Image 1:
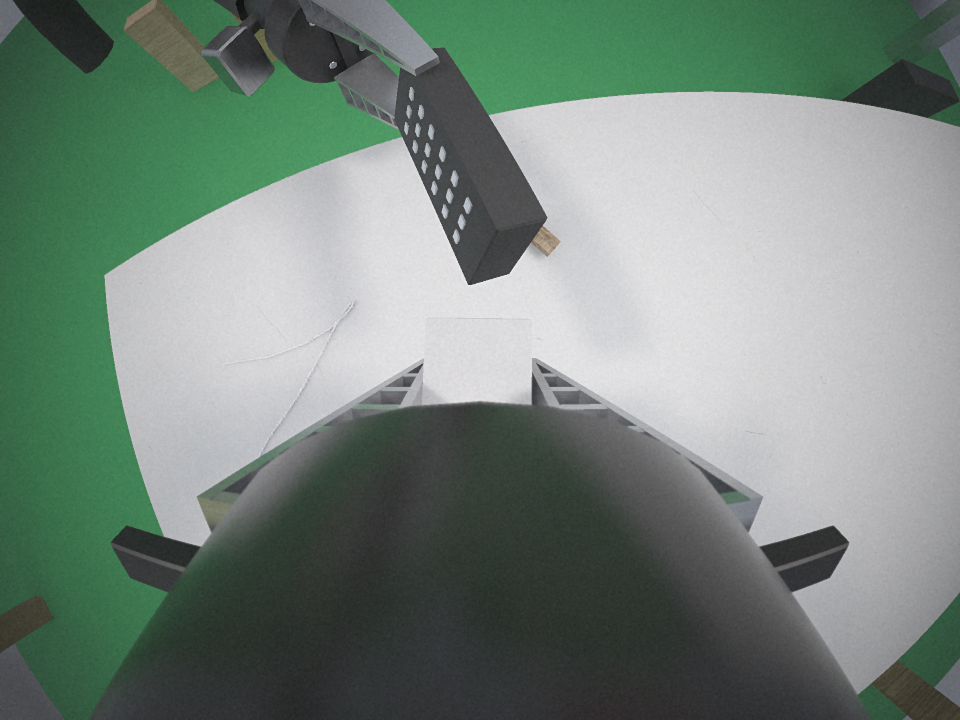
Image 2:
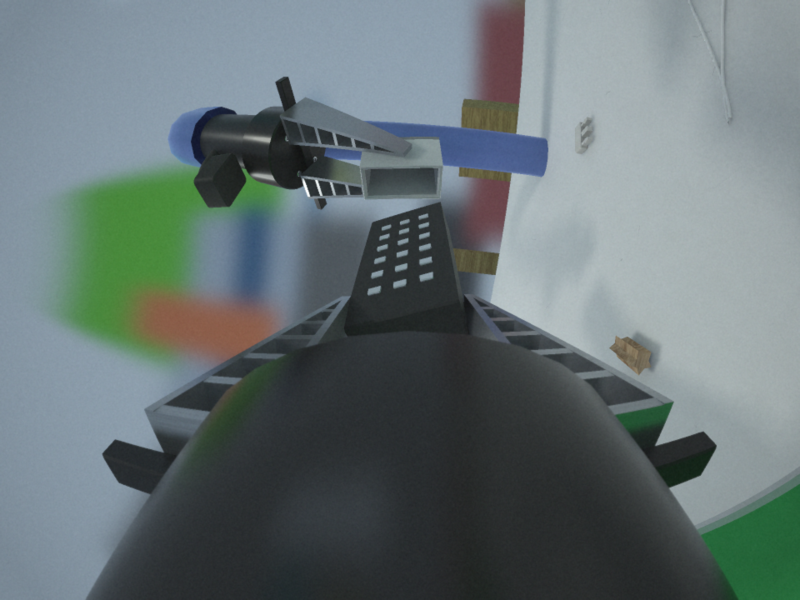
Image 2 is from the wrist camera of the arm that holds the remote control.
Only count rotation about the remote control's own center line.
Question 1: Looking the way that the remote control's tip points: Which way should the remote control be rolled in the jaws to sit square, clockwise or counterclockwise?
Clockwise
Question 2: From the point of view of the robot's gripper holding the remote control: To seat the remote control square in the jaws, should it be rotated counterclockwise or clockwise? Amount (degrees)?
17° clockwise
